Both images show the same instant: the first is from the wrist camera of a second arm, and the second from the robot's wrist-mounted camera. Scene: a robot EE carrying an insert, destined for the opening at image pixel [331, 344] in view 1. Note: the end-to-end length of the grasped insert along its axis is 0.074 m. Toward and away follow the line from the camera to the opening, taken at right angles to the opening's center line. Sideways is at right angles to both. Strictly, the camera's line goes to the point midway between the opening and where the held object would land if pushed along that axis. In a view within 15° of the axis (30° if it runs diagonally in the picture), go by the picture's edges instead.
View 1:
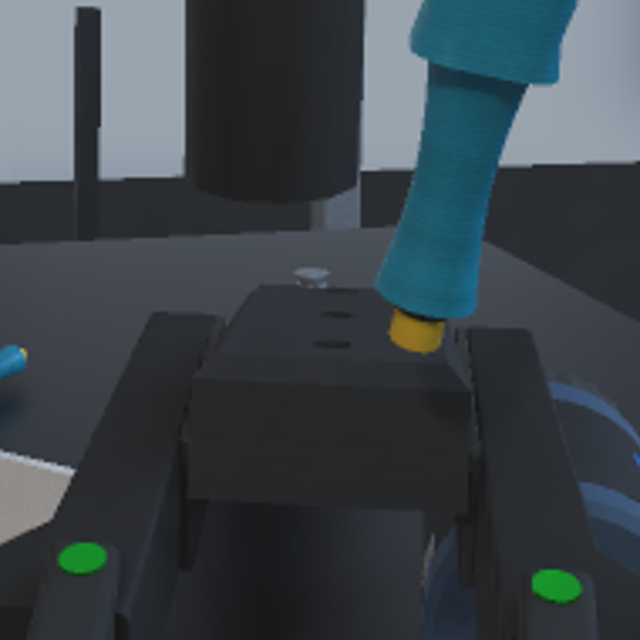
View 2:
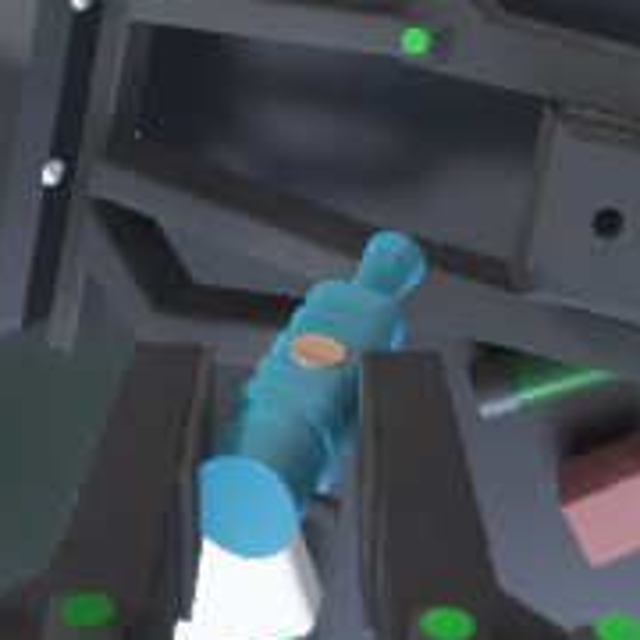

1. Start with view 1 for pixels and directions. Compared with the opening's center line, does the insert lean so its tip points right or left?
left
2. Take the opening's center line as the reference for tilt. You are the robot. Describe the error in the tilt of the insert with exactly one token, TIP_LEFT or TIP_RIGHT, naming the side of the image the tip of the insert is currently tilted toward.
TIP_LEFT
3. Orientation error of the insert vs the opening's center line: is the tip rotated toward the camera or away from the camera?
away
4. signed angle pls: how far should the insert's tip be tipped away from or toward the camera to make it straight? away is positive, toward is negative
-16°
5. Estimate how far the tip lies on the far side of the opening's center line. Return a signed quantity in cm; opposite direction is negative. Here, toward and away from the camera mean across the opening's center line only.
-3.34
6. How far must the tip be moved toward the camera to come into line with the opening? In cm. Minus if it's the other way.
-3.34
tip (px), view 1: x=414, y=340
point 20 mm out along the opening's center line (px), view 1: x=337, y=179
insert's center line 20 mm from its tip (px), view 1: x=460, y=146
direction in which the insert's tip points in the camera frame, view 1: [-0.20, 0.95, 0.23]
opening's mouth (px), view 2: x=608, y=223
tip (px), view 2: x=401, y=247
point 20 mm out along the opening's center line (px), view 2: x=634, y=260
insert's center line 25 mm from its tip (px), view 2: x=359, y=316
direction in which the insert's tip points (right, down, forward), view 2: [0.34, -0.24, 0.91]
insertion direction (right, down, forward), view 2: [0.06, -0.13, 0.99]
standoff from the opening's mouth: 0.68 cm
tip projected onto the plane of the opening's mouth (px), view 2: x=399, y=235
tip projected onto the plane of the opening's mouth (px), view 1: x=411, y=412
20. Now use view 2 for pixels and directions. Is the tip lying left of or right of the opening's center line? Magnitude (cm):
3.27 cm left
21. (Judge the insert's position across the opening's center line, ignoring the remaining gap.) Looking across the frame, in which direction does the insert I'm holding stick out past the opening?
To the left.
